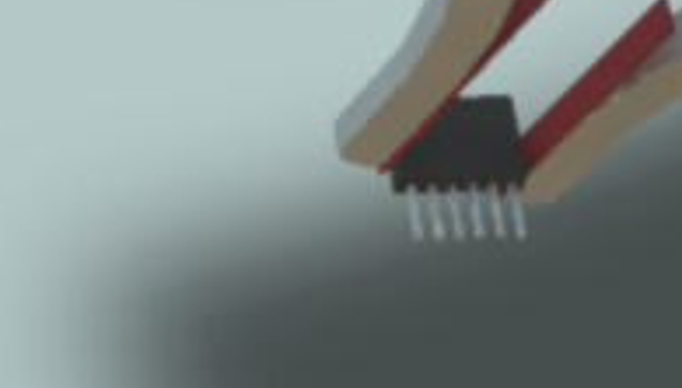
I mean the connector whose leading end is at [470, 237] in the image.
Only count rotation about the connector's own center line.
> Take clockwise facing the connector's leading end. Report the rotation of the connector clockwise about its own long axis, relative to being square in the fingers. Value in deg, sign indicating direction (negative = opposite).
-21
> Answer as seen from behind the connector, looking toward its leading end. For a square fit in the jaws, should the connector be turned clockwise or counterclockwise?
Counterclockwise
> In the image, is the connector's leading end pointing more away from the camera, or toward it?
Toward
